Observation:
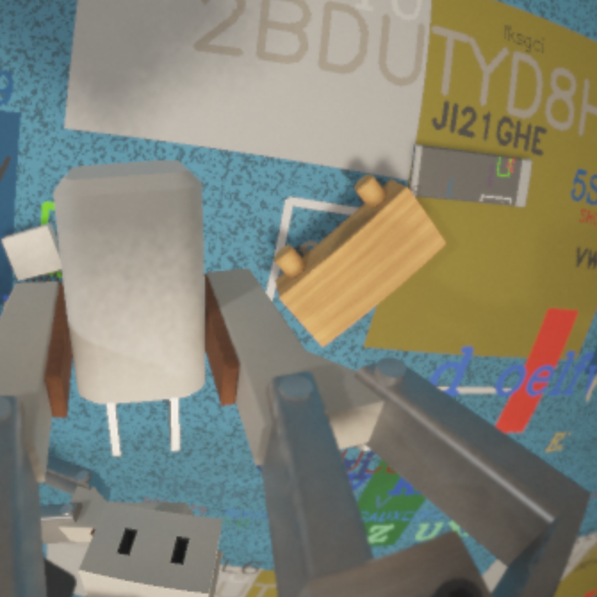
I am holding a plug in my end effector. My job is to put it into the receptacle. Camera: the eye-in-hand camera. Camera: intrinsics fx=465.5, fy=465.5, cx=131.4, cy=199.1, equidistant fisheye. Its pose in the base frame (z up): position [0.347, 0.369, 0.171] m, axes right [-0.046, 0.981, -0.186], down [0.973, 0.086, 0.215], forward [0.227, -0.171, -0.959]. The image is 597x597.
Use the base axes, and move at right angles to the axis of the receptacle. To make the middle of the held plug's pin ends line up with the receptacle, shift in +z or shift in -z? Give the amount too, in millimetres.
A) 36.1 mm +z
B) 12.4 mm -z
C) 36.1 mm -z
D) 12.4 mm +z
D

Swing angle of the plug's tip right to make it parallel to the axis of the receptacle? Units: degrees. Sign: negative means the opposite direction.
-0.7

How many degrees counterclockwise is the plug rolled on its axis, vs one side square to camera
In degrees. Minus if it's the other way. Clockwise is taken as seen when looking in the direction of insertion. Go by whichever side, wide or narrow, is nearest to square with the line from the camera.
1.0

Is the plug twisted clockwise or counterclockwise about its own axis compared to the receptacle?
counterclockwise

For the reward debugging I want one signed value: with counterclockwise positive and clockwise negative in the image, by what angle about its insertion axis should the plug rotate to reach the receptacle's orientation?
-17.7°

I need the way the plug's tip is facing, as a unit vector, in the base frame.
[0.99, 0.11, 0.00]

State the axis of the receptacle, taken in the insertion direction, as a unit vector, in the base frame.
[0.99, 0.08, -0.10]

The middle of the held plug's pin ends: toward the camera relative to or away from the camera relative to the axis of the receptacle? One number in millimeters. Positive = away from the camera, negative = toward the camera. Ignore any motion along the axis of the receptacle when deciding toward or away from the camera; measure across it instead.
12.8

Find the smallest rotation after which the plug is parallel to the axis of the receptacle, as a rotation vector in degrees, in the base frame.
[-1, 6, -2]

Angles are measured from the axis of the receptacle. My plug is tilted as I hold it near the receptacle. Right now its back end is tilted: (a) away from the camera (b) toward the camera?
a

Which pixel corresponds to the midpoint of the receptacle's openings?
(153, 546)

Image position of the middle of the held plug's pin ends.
(145, 444)

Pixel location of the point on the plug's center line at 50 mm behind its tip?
(129, 229)

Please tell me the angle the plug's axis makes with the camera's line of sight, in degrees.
47.8 degrees

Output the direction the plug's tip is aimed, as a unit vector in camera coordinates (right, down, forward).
[0.07, 0.98, 0.21]

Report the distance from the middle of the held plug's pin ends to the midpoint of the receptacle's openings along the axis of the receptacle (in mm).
24.6 mm

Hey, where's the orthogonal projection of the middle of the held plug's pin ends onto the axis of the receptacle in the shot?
(150, 489)

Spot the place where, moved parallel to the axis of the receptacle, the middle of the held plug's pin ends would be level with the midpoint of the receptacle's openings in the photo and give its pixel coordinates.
(148, 505)

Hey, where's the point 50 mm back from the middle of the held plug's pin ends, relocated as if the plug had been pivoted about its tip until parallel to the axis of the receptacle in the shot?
(133, 238)
